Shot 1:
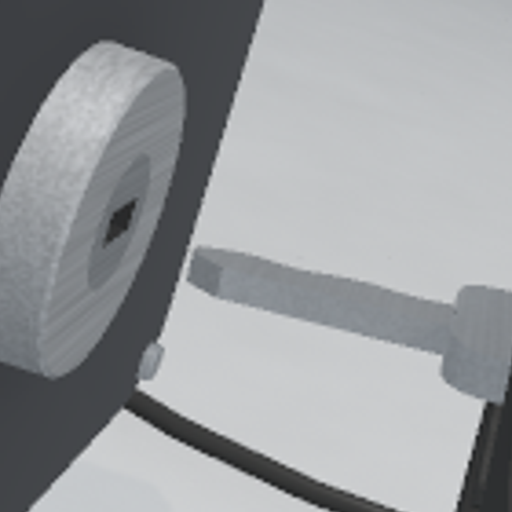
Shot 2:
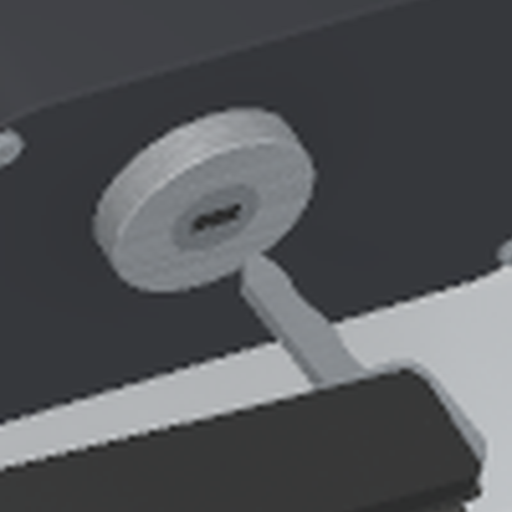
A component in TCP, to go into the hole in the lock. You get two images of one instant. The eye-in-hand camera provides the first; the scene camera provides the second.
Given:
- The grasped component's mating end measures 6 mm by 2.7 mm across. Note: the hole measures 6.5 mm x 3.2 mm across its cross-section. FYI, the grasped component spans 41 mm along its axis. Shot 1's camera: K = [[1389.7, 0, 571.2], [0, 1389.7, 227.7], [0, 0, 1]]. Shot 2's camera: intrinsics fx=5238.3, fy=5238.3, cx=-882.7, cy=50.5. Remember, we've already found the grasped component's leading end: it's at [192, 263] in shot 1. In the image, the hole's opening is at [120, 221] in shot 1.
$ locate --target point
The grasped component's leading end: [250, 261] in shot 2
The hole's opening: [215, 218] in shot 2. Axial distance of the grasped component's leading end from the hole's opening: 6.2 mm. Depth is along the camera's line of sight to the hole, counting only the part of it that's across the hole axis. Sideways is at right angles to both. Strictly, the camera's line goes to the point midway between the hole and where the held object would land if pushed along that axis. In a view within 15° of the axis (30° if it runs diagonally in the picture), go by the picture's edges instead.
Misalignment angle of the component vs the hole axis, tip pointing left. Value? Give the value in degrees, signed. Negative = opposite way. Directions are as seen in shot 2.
+5
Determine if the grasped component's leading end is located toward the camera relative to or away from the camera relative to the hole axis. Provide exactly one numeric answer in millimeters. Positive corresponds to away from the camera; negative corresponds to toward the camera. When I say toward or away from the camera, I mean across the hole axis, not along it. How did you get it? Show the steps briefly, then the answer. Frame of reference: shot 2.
Shot 2: tip at [250, 261], hole at [215, 218]
Shot 1: tip at [192, 263], hole at [120, 221]
Let g be the gap along the axis, d the offset away from shot 2's camera, and s the offset to the right in shot 2
s ≈ 0.8 mm
In shot 2 it looks 6.7 mm out along the axis: 0.86 g + 0.52 d = 6.7
In shot 1 it looks 1.3 mm across the axis (down is positive): 0.69 d - 0.73 s = 1.3
Solving: g = 6.1 mm, d = 2.7 mm
Answer: +2.7
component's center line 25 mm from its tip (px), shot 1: [479, 337]
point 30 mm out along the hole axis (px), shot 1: [464, 343]
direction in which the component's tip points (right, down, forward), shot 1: [-0.96, -0.26, -0.09]
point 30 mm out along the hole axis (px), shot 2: [331, 400]
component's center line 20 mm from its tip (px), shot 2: [337, 372]
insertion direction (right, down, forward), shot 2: [-0.34, -0.71, 0.62]
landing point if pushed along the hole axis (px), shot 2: [227, 224]
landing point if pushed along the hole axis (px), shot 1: [121, 238]
